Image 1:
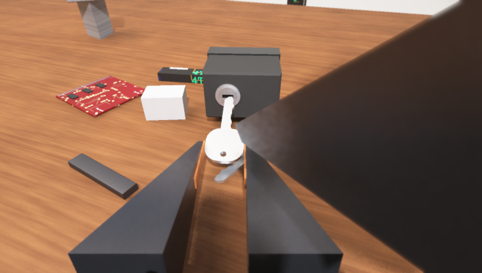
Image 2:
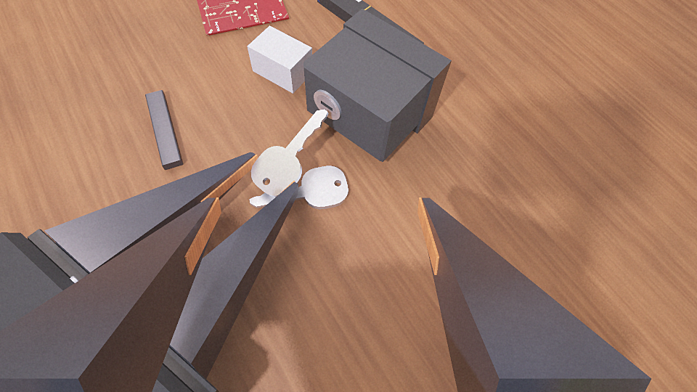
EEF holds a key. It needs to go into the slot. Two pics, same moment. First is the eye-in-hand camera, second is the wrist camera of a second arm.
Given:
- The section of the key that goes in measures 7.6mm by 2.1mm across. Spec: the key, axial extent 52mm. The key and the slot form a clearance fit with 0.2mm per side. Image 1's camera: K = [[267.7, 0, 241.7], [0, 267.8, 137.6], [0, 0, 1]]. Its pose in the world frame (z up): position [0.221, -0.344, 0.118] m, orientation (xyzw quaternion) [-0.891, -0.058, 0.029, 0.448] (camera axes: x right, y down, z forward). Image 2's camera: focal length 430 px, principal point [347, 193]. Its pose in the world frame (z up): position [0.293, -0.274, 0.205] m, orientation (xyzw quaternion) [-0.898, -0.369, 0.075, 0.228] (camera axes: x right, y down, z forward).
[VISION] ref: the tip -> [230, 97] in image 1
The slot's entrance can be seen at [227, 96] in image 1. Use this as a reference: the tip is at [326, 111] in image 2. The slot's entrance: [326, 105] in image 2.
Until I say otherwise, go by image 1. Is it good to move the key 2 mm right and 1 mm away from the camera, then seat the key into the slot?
No. That move goes the wrong way. Tilt the key's tail end 19 degrees towards the camera, pivoting on its tip. Move the key 2 mm left and 1 mm away from the camera. Then guide it straight in.
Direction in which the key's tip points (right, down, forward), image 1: [0.07, -0.82, 0.56]
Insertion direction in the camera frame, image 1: [0.04, -0.60, 0.80]
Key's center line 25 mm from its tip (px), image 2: [295, 148]
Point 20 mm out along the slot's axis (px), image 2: [300, 129]
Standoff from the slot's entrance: 3 mm
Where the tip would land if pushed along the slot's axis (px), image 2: [330, 107]
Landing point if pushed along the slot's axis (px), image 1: [231, 95]

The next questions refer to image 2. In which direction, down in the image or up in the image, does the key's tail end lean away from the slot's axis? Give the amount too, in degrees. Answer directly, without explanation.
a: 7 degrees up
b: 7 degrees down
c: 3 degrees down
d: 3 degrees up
b
